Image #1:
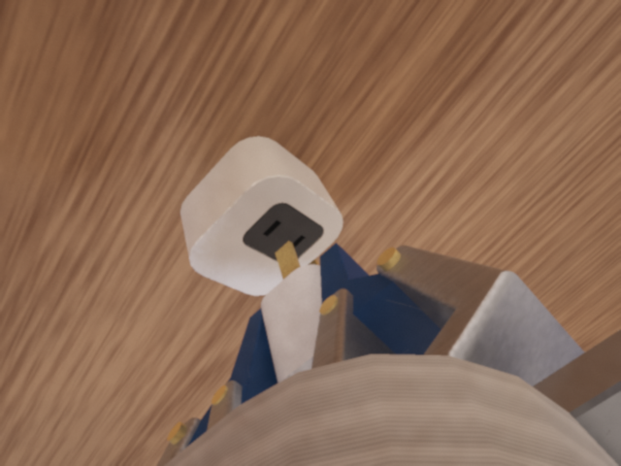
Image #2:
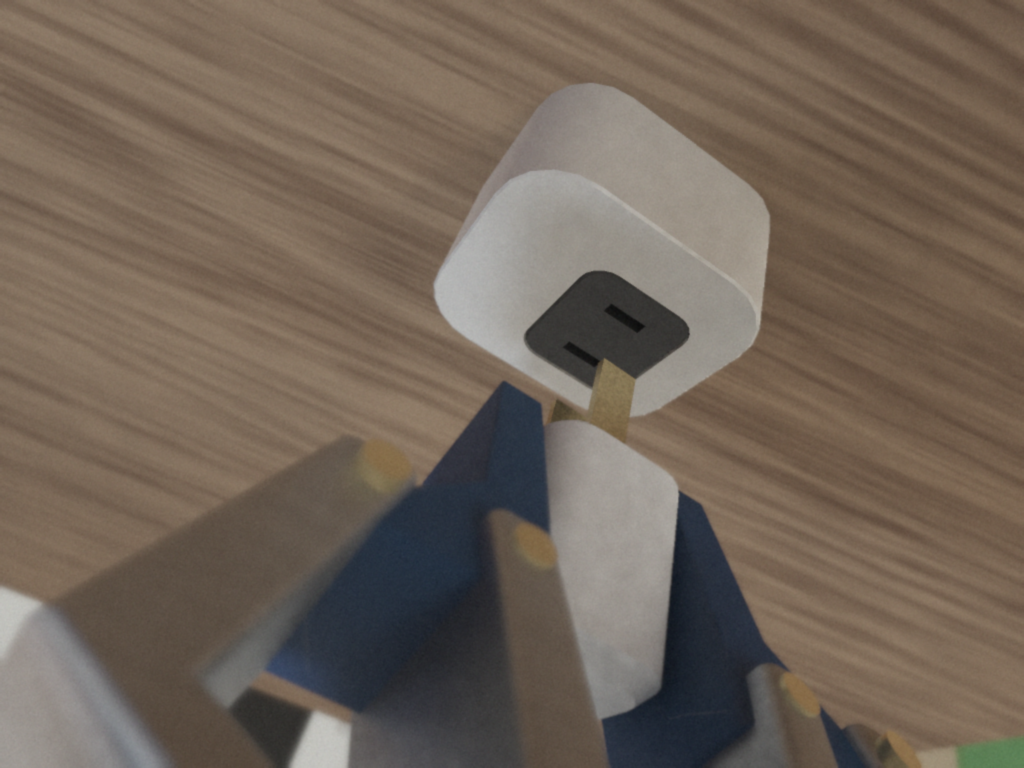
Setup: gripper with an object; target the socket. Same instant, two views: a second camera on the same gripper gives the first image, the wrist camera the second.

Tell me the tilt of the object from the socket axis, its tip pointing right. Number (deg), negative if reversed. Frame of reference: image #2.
-2
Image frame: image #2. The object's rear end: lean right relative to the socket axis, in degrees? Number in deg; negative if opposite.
2
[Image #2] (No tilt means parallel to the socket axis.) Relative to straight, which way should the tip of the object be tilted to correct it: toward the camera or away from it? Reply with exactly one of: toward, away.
toward
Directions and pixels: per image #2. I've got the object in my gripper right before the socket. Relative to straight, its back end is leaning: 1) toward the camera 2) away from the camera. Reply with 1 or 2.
1
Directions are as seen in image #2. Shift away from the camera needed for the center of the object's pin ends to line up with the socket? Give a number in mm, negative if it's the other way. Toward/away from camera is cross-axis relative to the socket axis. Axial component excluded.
-0.3
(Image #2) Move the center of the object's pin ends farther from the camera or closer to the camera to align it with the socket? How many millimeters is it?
Closer, 0.3 mm
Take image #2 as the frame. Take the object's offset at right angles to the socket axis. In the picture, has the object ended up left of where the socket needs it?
No
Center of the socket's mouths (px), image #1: (284, 235)
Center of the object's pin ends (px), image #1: (296, 256)
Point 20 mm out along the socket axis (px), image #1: (303, 276)
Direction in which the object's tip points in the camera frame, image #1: [-0.25, -0.60, 0.76]
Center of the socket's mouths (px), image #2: (602, 337)
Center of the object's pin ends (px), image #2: (592, 389)
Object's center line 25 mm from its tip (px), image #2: (564, 515)
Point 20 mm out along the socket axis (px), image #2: (576, 428)
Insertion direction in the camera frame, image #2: [0.28, -0.75, 0.60]
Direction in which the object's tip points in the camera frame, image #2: [0.23, -0.69, 0.68]
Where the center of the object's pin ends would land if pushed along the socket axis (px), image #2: (606, 339)
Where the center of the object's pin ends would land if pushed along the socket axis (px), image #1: (286, 234)
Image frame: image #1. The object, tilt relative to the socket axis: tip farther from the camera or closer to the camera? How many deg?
Farther, 6 degrees
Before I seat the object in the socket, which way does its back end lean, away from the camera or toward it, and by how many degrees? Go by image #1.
Toward the camera, by 6 degrees.
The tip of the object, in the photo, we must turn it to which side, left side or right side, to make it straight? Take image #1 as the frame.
left
